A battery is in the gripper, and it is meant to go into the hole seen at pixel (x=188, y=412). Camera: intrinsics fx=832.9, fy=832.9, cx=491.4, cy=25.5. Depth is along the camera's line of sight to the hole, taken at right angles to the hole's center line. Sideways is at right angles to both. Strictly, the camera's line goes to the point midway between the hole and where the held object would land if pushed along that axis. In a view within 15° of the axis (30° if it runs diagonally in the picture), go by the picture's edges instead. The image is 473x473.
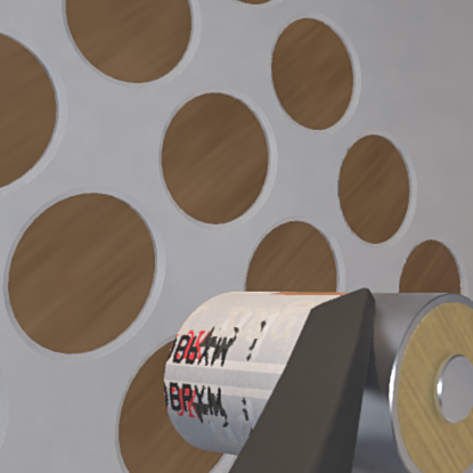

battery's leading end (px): (227, 368)
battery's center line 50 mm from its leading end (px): (452, 387)
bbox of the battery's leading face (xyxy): [162, 292, 284, 450]
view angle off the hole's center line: 37°
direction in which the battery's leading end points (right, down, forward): [-0.82, 0.17, 0.55]
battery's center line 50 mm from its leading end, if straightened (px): (452, 387)
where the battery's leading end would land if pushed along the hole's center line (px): (150, 362)
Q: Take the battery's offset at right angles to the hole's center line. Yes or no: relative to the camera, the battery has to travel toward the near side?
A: No
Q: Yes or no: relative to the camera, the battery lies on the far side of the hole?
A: No
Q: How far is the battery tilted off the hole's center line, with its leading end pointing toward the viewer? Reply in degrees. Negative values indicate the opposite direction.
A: 0
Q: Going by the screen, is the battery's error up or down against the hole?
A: The error is up on the screen.
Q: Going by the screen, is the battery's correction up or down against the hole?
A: The correction is down on the screen.
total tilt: 0°
